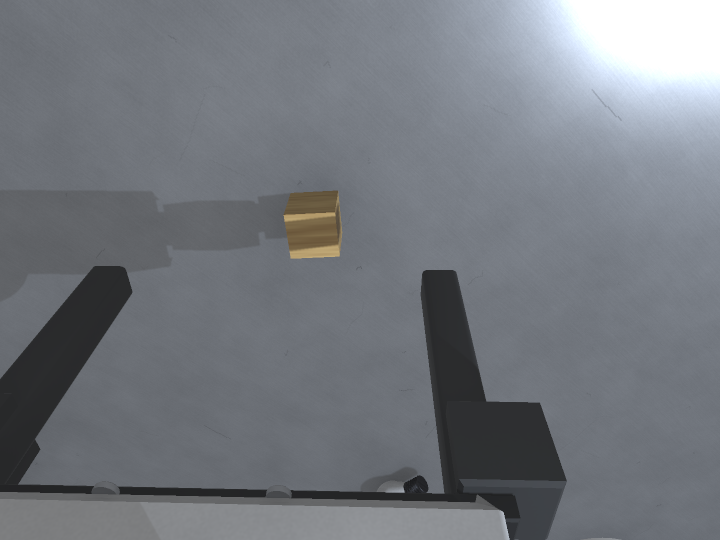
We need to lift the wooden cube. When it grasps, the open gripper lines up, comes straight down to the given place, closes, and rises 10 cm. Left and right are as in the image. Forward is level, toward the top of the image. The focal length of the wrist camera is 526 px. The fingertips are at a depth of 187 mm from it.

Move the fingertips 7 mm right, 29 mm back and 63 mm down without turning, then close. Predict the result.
The fingers miss it, and close on air.

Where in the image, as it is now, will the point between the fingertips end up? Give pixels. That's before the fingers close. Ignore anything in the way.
(315, 257)
